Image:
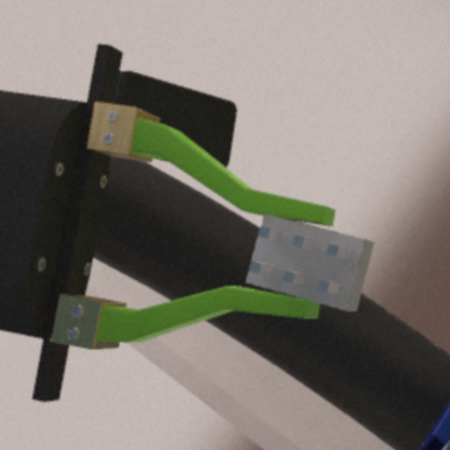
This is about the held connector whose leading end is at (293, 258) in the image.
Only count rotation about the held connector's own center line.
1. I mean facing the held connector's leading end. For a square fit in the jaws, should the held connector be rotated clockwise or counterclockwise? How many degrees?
counterclockwise, 5°

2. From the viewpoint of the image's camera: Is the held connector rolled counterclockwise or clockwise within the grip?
clockwise

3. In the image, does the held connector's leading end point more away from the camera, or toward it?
toward

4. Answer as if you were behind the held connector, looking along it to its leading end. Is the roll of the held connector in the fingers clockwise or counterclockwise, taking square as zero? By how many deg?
counterclockwise, 5°
